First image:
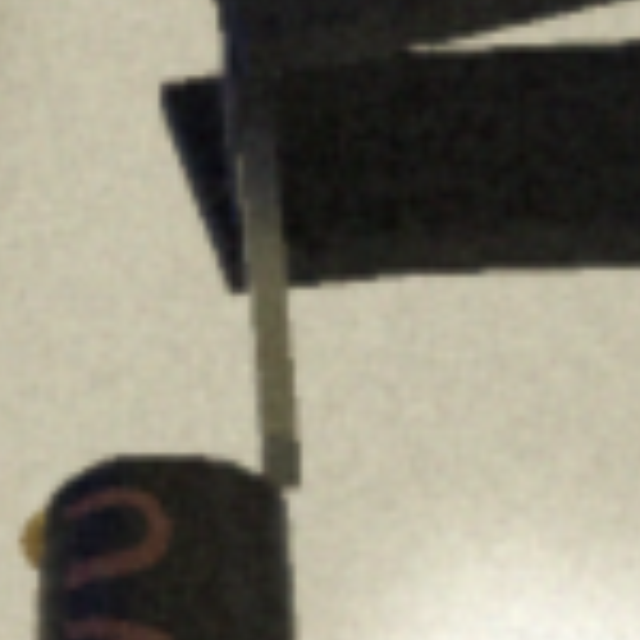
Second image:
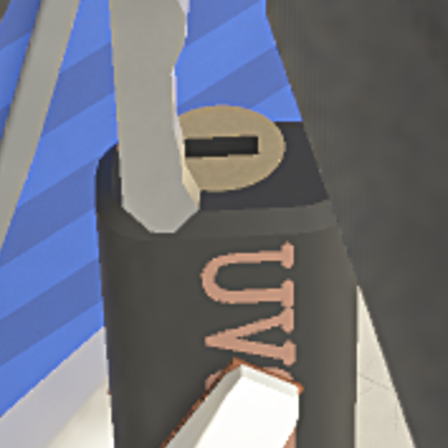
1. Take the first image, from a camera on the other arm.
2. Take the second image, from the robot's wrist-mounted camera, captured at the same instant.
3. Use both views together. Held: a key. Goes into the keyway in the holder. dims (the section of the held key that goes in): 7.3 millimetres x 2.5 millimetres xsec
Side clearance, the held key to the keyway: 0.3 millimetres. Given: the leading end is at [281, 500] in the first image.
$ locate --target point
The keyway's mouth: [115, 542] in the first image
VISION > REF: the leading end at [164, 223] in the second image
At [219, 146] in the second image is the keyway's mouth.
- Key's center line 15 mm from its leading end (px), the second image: [157, 98]
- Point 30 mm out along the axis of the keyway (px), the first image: [107, 218]
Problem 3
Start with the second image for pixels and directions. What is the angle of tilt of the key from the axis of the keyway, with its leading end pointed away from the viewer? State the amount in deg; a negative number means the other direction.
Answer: 0.0
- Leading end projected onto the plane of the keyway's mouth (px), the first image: [282, 502]
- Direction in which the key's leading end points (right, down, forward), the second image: [0.01, 0.88, 0.48]
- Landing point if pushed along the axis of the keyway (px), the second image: [164, 224]
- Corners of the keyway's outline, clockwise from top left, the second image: [180, 138], [257, 135], [259, 155], [180, 158]
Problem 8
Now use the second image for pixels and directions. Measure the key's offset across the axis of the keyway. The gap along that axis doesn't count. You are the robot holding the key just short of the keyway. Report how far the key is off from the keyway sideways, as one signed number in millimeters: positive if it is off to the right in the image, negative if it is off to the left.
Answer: -5.7 mm
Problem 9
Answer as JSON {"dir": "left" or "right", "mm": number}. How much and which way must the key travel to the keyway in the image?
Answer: {"dir": "right", "mm": 5.7}
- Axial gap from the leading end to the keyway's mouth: 0.1 mm
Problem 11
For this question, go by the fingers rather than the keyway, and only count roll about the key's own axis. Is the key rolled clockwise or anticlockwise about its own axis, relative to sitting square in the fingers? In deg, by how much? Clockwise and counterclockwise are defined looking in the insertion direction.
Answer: 2.8 deg clockwise
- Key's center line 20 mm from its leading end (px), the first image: [265, 275]
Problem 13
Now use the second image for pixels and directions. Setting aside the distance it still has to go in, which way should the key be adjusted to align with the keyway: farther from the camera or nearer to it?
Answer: Farther
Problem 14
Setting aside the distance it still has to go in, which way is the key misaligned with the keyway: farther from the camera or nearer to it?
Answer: Nearer
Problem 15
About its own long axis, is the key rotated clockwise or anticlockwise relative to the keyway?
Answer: Clockwise
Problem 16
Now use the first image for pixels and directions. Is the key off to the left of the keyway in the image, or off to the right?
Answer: It's off to the right.
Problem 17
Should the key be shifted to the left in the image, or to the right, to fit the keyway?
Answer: It should be shifted to the left.
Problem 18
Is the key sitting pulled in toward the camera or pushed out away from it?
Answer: Pulled in toward the camera, 4.1 mm.
